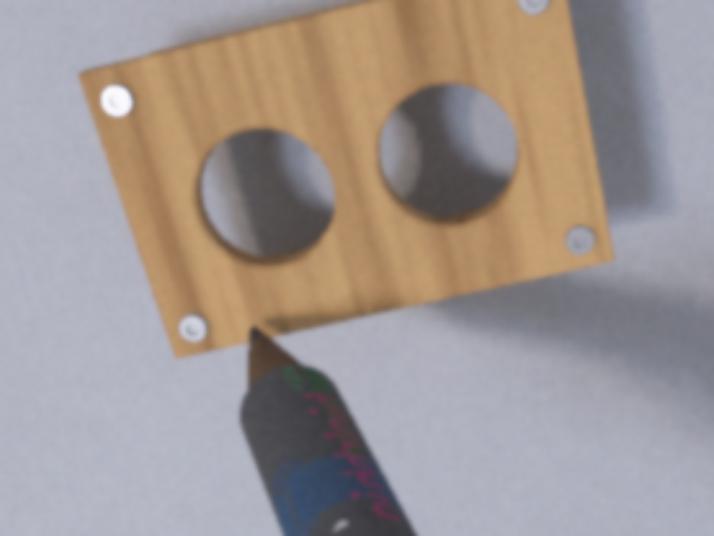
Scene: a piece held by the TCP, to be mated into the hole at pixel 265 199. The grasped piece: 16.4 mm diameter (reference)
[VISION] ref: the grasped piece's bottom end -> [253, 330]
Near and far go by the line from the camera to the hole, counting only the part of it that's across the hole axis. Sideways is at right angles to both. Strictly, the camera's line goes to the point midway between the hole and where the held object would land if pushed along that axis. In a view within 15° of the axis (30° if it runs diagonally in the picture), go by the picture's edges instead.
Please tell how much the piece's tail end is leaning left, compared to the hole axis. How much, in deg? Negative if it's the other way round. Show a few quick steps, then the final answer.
Leading end at [253, 330]
50 mm back along its center line: [321, 476]
If it were straight, that would be at [204, 448]
The difference has a component of 119.1 px right
At about 7.04 px/mm, that's 119.1 / 7.04 = 16.9 mm
Its tail end leans asin(16.9 / 50) = 20° that way, so its leading end points left
Answer: -20
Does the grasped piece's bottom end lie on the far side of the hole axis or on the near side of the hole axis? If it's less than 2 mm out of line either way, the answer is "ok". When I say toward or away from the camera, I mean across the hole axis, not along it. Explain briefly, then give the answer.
Leading end at [253, 330], hole at [265, 199]
Gap along the axis ≈ 5.1 mm
Pushed straight in, it lands at [257, 321]
Its miss has a component of 112.3 px to the far side
Scale that way ≈ 5.35 px/mm
Offset = 112.3 / 5.35 = 21.0 mm
Answer: Far side
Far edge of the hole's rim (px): [237, 259]
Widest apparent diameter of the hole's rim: 143 px
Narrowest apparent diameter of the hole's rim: 133 px
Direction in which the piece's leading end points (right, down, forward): [-0.32, -0.49, 0.81]
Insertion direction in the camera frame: [0.00, -0.41, 0.91]
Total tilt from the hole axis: 20°
